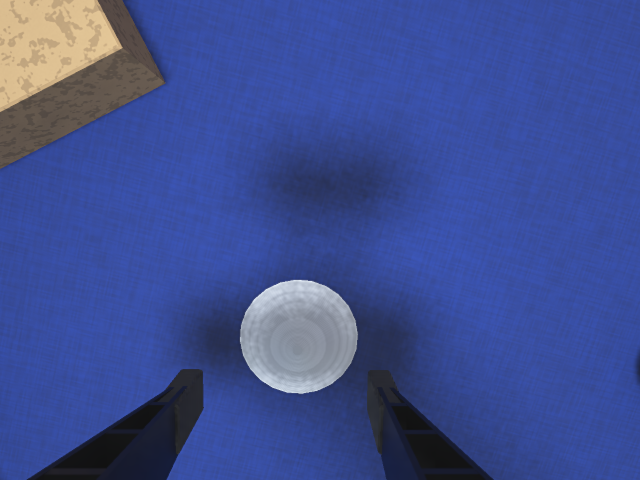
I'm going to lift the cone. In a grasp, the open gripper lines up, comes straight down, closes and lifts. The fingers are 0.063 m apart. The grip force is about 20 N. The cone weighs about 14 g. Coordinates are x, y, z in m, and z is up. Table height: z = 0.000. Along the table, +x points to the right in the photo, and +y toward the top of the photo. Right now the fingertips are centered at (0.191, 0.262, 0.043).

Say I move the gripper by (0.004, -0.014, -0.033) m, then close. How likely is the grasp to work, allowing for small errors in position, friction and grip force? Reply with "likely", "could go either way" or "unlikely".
unlikely
